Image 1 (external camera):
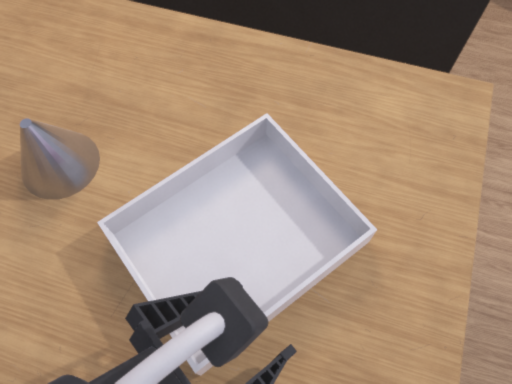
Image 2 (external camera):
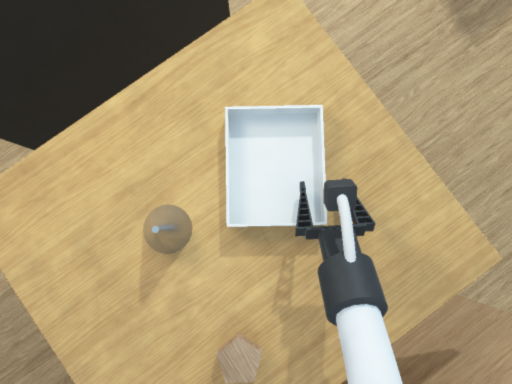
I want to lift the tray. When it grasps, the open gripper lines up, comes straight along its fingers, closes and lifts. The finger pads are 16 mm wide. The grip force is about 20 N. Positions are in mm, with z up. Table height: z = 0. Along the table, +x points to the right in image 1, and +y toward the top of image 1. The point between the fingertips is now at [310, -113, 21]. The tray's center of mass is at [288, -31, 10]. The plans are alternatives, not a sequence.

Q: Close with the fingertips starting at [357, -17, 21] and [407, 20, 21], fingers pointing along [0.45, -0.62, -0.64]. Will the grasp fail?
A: No.

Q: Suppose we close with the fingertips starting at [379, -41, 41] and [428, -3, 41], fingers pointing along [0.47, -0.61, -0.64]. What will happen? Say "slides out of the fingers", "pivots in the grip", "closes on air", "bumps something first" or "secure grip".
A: slides out of the fingers

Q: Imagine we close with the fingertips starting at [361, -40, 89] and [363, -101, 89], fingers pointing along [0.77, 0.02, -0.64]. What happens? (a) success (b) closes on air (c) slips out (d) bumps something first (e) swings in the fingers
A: b
